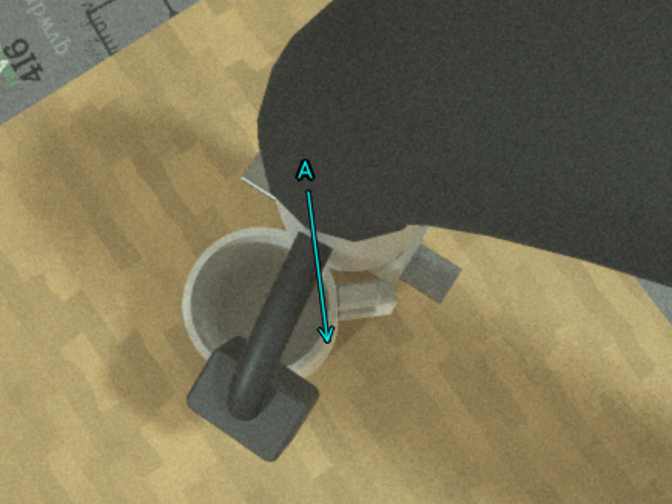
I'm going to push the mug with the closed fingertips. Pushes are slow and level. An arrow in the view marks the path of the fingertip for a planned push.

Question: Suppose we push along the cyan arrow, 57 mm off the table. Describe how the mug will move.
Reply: It slides, and turns clockwise by about 40° (seen from above).
